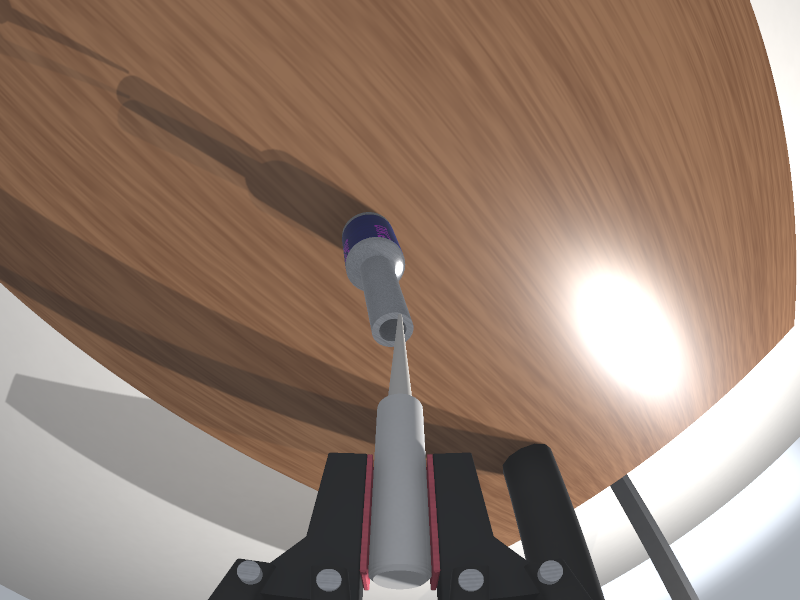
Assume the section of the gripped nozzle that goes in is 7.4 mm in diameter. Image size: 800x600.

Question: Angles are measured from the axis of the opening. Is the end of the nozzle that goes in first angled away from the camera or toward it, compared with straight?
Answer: away
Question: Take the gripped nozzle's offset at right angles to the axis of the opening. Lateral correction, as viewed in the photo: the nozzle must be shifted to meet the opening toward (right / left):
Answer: Left
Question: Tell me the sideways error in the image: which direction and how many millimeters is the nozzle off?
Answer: Right, 4.2 mm
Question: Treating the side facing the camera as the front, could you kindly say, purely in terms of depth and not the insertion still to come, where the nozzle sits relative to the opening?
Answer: In front of it
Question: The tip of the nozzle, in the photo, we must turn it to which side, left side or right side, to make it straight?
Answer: left
